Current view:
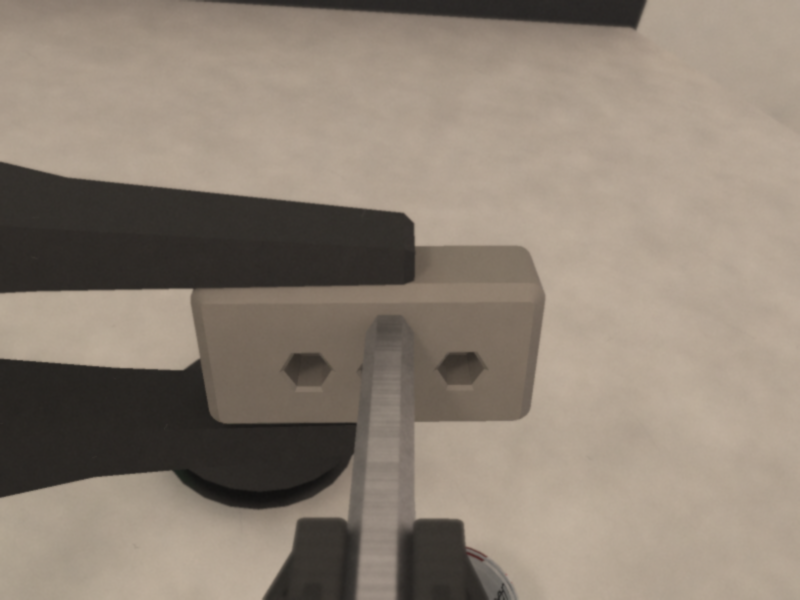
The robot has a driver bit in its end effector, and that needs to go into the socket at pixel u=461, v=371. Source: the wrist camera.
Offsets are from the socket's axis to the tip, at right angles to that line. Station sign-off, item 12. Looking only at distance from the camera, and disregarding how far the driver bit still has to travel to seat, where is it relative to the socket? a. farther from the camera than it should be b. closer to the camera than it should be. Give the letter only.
b
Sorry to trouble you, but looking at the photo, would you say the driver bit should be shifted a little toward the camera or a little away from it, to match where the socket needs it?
away
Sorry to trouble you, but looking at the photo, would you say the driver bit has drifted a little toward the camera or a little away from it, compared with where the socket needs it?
toward
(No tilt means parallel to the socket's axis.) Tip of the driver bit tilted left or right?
Right
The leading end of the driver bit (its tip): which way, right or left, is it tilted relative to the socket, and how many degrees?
Right, 2°
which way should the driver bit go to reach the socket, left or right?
right
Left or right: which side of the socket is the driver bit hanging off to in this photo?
left
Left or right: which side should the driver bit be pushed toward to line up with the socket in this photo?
right
